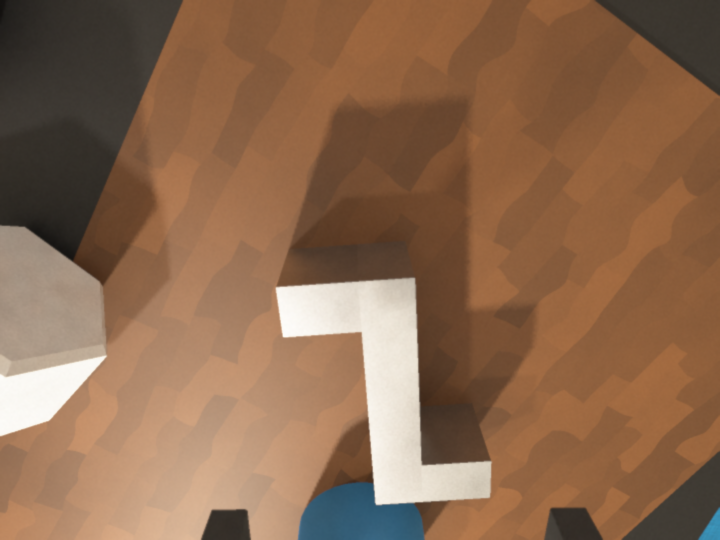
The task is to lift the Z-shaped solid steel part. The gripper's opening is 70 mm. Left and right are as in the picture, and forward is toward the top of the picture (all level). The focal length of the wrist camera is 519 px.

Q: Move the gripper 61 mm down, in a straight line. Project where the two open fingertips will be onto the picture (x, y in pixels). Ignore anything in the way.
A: (282, 379) and (486, 378)

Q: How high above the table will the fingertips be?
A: 34 mm

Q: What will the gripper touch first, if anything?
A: Nothing

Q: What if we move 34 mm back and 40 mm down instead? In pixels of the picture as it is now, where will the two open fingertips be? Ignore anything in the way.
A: (280, 501) and (491, 500)

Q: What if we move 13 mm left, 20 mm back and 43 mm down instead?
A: (238, 462) and (453, 461)

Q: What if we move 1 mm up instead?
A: (249, 531) and (547, 530)

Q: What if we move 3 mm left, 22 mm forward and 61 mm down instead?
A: (270, 322) and (483, 322)

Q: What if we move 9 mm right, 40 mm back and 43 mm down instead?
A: (310, 507) and (514, 506)

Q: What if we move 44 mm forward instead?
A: (233, 371) and (578, 369)
